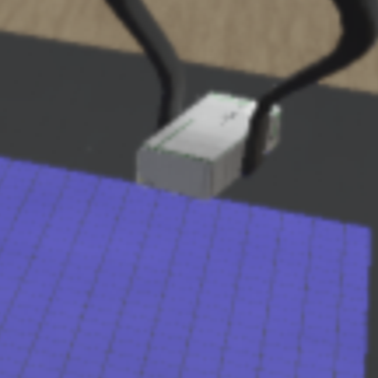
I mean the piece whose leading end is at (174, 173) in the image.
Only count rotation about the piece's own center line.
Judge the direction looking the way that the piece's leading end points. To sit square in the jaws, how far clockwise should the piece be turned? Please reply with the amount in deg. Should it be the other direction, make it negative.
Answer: -4
